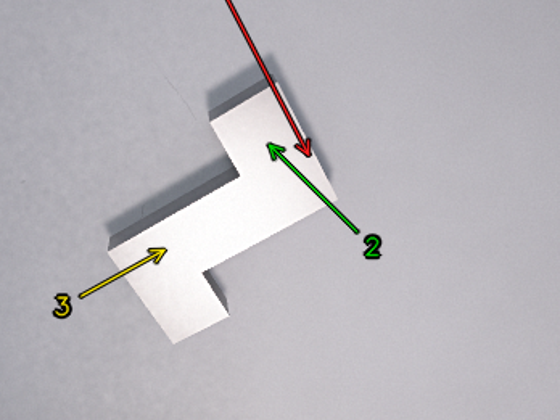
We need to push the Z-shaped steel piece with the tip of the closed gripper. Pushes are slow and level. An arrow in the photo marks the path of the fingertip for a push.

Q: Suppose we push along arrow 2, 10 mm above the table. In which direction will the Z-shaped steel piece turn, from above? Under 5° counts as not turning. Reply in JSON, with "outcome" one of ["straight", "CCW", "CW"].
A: {"outcome": "CCW"}
